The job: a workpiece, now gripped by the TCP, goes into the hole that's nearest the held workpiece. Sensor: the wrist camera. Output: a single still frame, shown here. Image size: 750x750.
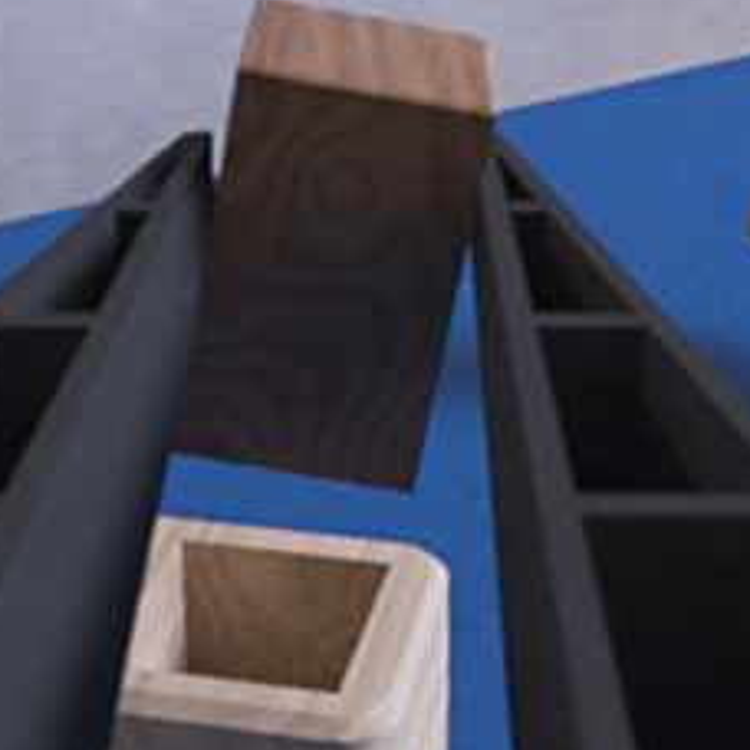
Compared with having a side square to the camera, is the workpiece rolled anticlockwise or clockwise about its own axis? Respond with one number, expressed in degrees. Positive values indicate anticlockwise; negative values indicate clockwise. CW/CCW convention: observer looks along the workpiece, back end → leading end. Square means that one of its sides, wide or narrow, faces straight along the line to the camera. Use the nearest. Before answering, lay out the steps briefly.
Across its leading end, its midline runs from (190, 399) to (407, 436)
Square to the camera, that would run from (190, 397) to (407, 438)
So it's rolled about 2° anticlockwise
Answer: 2
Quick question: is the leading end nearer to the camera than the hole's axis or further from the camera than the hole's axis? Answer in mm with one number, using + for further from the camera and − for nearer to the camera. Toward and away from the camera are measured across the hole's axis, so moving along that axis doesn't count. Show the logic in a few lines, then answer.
Leading end at (299, 418), hole at (254, 611)
Gap along the axis ≈ 22.8 mm
Pushed straight in, it lands at (302, 604)
Its miss has a component of 4.4 px further from the camera
Scale that way ≈ 5.09 px/mm
Offset = 4.4 / 5.09 = 0.9 mm
Answer: 0.9
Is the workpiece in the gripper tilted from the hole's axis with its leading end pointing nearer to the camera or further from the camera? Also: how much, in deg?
further, 2°
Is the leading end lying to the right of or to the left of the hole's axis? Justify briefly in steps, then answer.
Leading end at (299, 418), hole at (254, 611)
Gap along the axis ≈ 22.8 mm
Pushed straight in, it lands at (302, 604)
Its miss has a component of 49.1 px to the right
Scale that way ≈ 9.12 px/mm
Offset = 49.1 / 9.12 = 5.4 mm
Answer: right
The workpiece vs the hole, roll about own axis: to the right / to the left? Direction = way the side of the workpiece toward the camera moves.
right
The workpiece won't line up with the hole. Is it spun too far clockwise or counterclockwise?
It's spun 12° too far counterclockwise.
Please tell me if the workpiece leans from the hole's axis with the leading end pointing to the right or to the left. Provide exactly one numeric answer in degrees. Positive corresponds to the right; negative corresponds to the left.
-11
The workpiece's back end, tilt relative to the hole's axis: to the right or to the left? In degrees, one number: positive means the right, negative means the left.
11
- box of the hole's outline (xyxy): [101, 538, 392, 695]
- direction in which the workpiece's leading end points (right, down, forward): [-0.19, 0.92, 0.34]
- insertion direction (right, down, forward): [0.00, 0.95, 0.32]
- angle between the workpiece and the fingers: 89°
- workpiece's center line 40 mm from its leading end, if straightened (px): (292, 54)
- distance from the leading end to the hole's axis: 5.4 mm
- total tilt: 11°
